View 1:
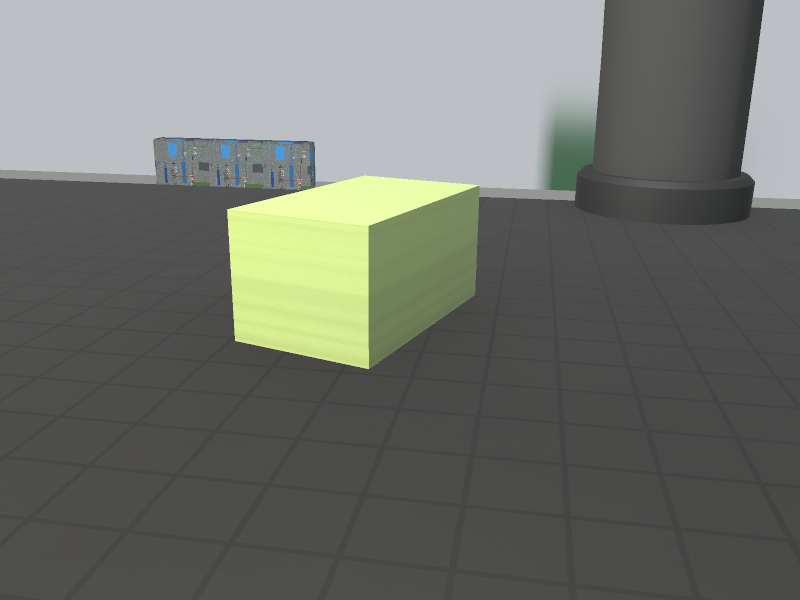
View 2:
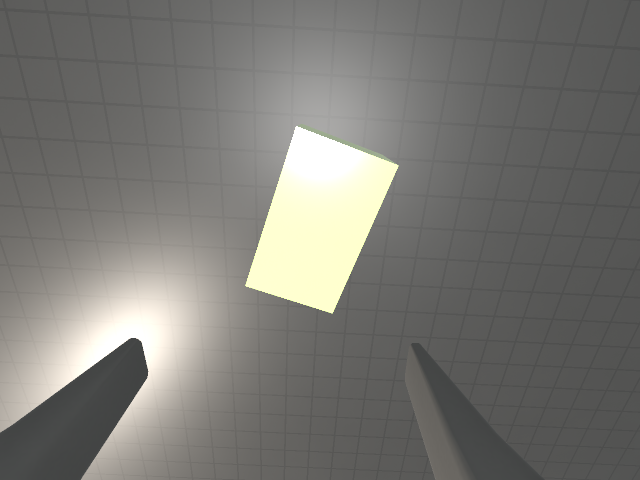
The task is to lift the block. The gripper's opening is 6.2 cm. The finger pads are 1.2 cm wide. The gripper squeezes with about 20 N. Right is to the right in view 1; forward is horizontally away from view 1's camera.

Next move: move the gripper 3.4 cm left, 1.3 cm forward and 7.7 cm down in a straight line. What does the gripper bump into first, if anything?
The block
